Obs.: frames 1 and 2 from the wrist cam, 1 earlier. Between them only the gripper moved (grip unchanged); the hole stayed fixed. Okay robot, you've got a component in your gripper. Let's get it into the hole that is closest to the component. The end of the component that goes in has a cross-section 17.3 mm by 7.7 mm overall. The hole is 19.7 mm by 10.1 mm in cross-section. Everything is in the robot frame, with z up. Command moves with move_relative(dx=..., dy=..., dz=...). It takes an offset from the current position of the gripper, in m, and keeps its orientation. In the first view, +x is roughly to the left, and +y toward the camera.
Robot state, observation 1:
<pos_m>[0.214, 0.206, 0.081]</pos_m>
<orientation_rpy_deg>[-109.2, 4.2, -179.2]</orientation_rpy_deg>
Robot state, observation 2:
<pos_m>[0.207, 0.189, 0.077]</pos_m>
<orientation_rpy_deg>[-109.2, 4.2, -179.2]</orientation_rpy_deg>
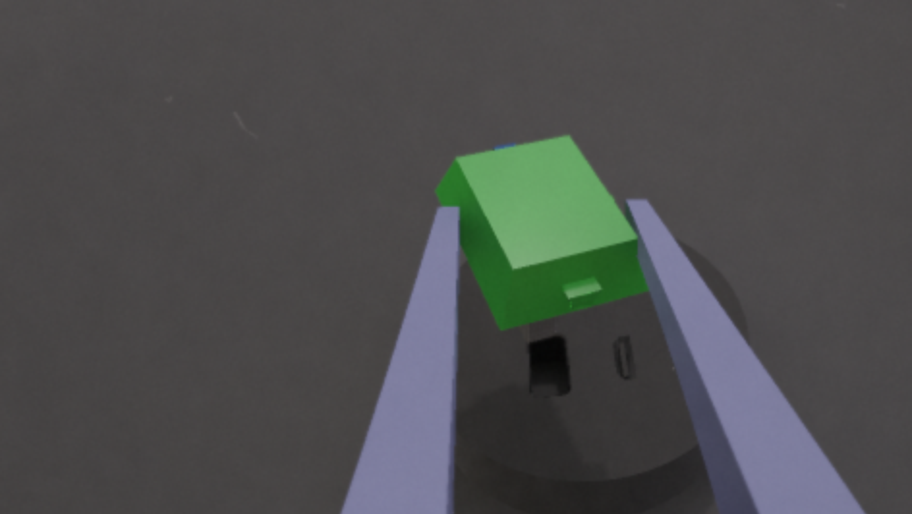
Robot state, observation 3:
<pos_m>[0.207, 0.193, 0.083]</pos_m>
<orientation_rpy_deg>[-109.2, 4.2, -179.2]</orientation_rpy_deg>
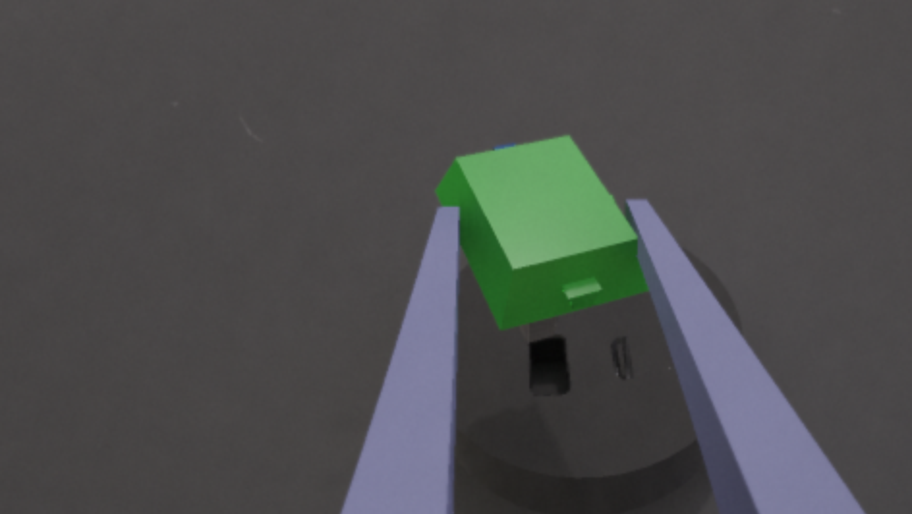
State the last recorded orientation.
[-109.2, 4.2, -179.2]
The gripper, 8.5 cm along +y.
move_relative(dx=0.000, dy=0.085, dz=0.000)
